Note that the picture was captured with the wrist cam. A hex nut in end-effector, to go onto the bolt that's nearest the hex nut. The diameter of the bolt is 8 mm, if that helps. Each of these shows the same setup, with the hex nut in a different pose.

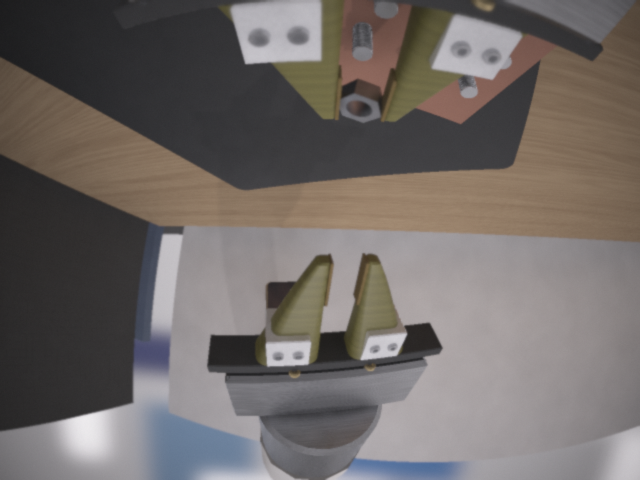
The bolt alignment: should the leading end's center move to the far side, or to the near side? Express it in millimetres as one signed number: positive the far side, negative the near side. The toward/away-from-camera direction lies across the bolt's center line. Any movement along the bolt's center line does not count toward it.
3.2
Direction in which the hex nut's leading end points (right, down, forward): [0.24, -0.95, 0.19]

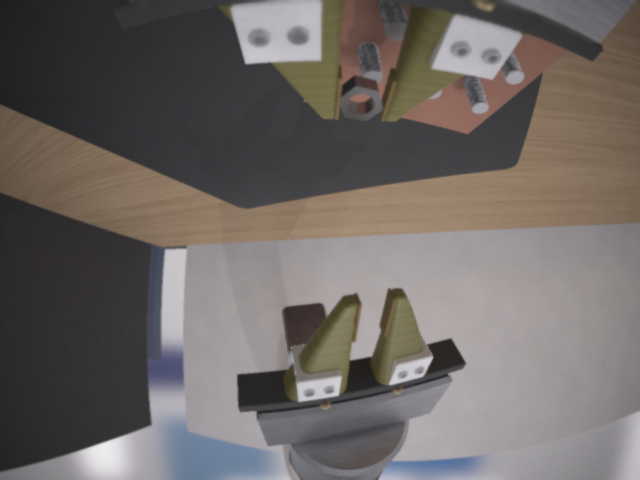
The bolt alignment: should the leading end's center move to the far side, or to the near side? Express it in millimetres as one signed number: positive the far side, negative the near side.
3.2
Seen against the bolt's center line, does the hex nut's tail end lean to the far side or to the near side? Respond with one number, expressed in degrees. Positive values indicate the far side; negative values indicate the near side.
-14
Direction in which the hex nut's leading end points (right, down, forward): [0.01, -0.89, 0.45]

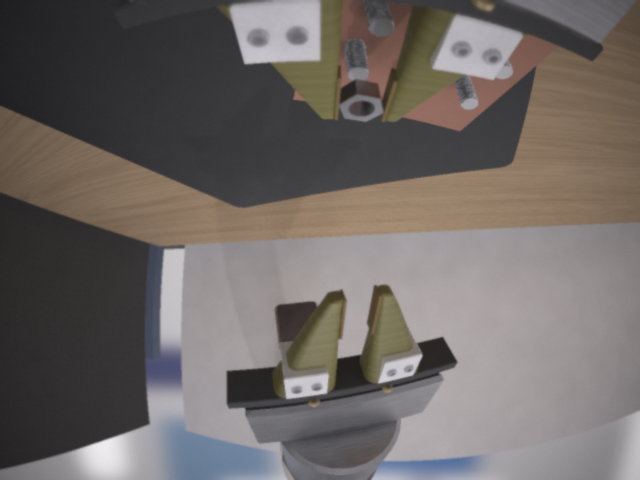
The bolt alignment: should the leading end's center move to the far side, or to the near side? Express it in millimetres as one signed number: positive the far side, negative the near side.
3.3
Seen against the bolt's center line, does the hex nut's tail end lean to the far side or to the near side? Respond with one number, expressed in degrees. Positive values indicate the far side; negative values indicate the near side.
0
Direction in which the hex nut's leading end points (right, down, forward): [0.00, -0.98, 0.21]

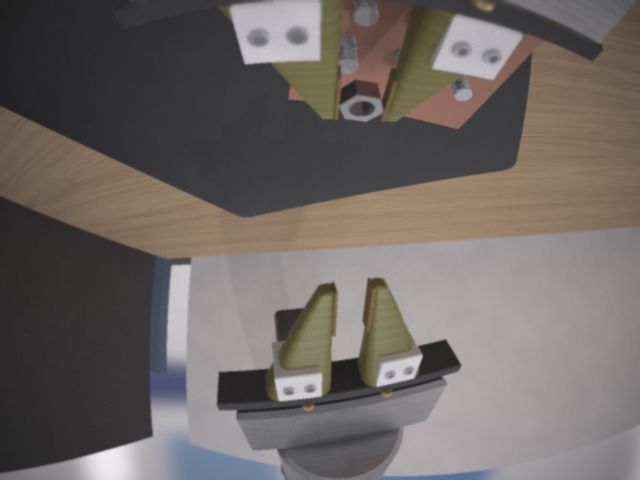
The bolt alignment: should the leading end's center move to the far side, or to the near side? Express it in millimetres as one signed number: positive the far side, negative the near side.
1.4
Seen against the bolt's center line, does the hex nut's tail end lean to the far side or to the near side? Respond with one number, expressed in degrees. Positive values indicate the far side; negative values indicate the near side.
4
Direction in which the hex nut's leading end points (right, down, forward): [-0.03, -0.98, 0.20]

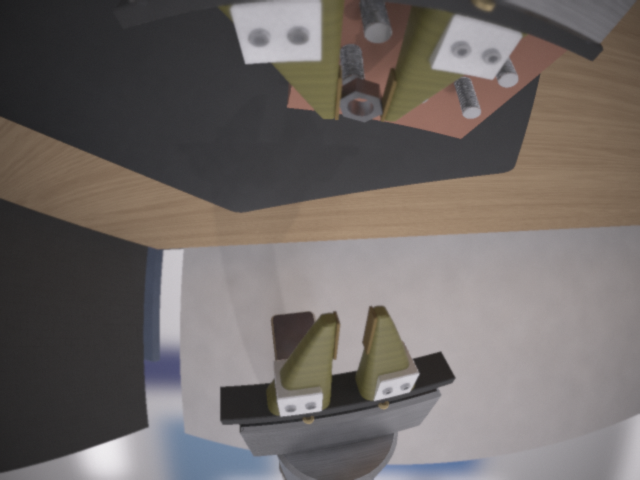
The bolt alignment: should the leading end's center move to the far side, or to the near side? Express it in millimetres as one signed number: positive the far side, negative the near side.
-0.4
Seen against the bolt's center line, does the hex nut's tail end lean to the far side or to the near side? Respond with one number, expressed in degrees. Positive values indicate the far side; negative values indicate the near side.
-5
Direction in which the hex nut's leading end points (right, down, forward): [0.13, -0.95, 0.27]

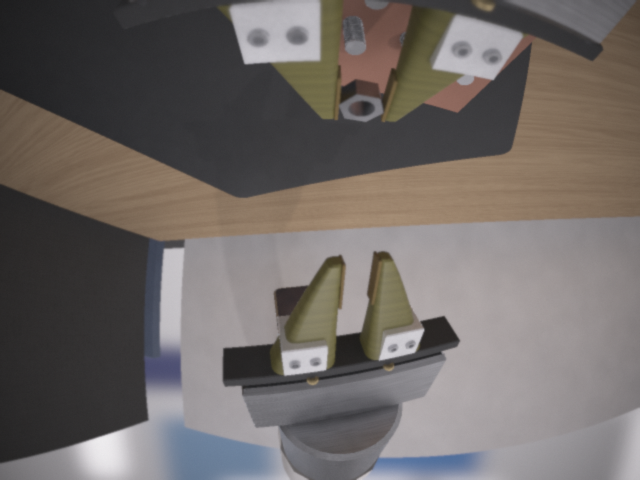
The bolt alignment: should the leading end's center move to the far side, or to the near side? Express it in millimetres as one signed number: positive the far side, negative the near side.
0.0
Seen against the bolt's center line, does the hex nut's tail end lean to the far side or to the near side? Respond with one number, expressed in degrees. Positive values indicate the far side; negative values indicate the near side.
0
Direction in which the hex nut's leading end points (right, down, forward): [0.00, -0.98, 0.21]

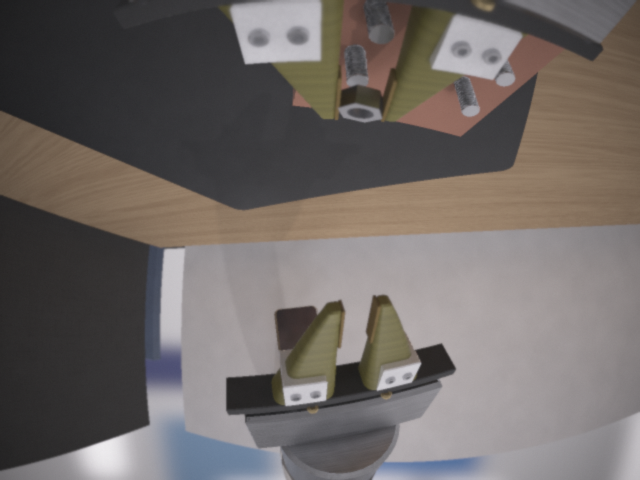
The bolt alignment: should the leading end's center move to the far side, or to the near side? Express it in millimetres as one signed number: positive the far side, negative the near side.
4.3
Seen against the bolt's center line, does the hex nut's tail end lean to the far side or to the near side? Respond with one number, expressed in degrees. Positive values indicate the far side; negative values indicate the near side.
13
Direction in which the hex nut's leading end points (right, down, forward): [0.13, -0.99, -0.04]

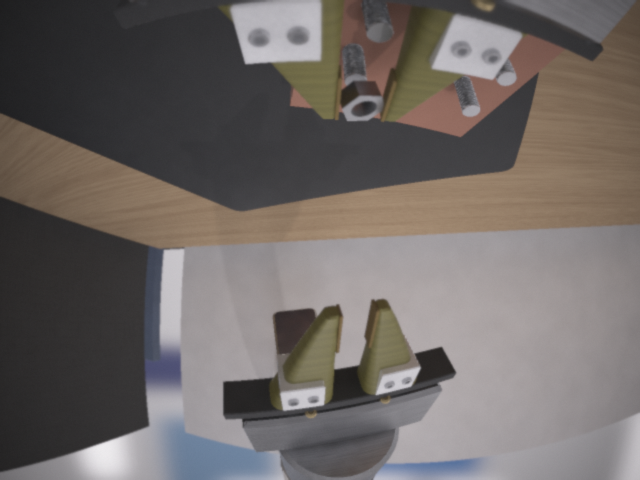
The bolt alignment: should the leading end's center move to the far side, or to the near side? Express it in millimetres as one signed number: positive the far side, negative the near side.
1.8
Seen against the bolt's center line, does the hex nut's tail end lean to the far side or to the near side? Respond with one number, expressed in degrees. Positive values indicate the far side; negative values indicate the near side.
2
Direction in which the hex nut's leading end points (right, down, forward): [-0.22, -0.96, 0.20]
